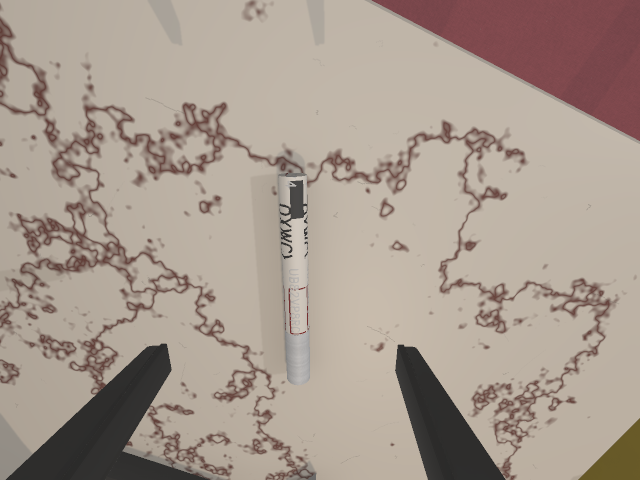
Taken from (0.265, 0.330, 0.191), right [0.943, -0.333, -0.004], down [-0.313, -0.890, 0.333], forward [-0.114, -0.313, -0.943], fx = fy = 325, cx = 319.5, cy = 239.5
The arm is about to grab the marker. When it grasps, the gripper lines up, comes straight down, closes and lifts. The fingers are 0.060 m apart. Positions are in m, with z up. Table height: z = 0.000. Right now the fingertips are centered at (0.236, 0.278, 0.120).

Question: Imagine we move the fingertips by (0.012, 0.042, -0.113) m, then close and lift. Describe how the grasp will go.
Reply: The fingers miss it, and close on air.
